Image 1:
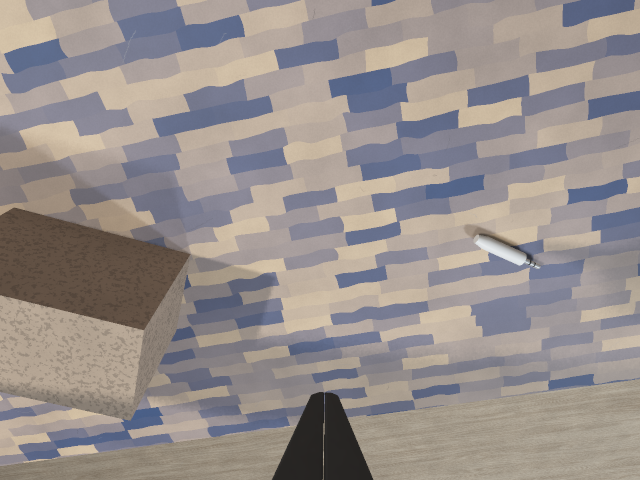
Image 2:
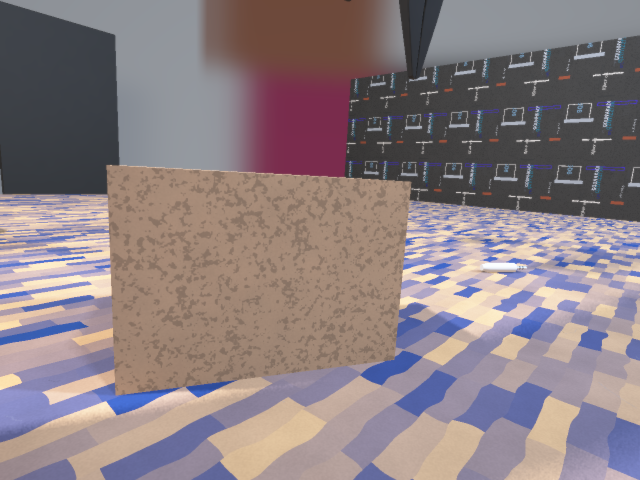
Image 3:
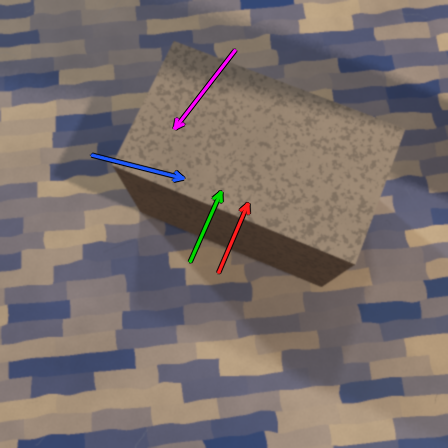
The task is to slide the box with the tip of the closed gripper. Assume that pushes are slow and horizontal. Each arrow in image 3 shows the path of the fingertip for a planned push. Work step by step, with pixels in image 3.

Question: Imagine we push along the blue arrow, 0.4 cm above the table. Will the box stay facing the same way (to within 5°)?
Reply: Center of mass: (254, 176)
Path: (92, 155) to (182, 178)
The line of the push goes through the center of mass.
That leaves almost no lever to turn it.
Answer: Yes
